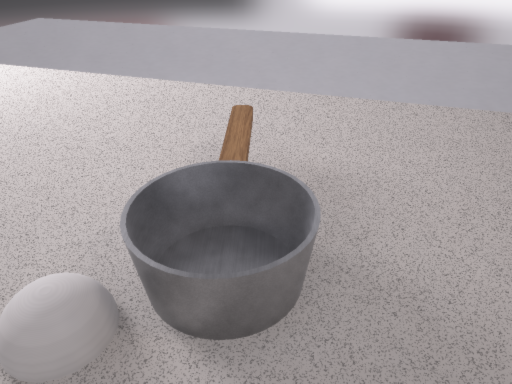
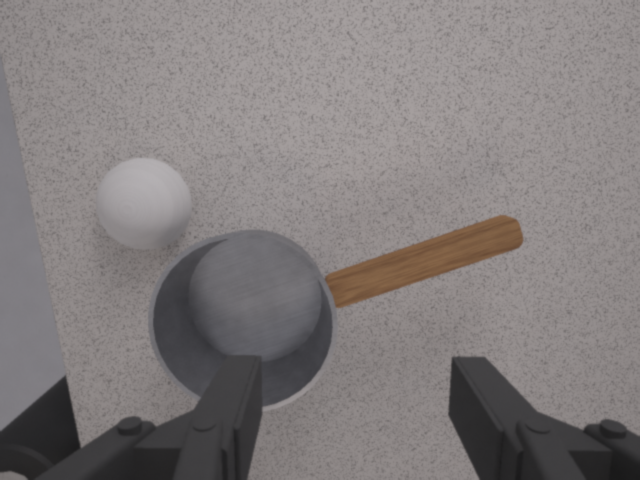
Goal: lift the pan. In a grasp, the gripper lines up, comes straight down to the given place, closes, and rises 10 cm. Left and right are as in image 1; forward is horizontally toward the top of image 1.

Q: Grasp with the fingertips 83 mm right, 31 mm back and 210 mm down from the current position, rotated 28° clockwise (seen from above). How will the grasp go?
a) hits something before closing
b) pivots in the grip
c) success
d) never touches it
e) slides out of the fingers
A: c
